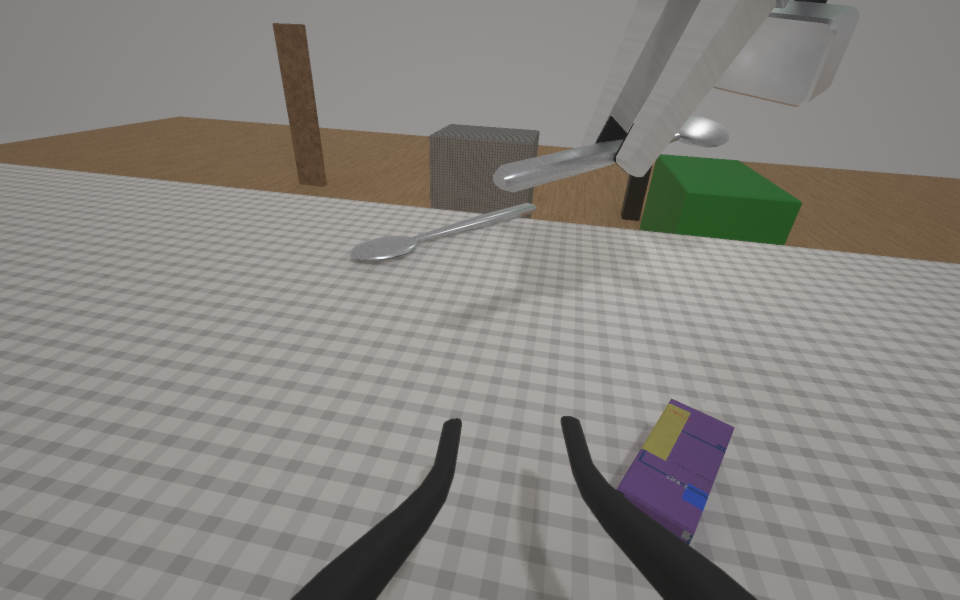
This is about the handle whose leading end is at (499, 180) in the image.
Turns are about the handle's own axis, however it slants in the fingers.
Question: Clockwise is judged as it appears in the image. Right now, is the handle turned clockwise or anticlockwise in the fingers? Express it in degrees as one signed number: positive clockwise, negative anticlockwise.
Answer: +13

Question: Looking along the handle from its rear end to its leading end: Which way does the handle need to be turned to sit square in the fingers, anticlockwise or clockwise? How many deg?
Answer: Clockwise, 13°
